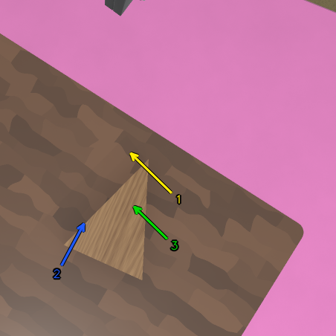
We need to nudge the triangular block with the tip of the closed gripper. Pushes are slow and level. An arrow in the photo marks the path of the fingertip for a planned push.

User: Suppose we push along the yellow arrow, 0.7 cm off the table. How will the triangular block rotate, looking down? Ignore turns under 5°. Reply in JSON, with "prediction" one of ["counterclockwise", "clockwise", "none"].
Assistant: {"prediction": "counterclockwise"}
